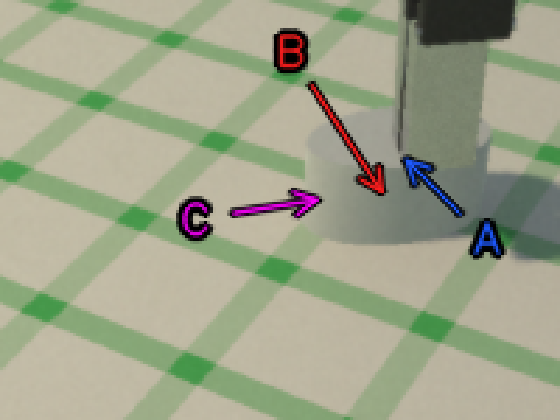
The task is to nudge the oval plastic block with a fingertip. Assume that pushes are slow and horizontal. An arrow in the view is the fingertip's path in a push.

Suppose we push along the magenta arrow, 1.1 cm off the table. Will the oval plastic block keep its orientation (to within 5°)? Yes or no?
Yes
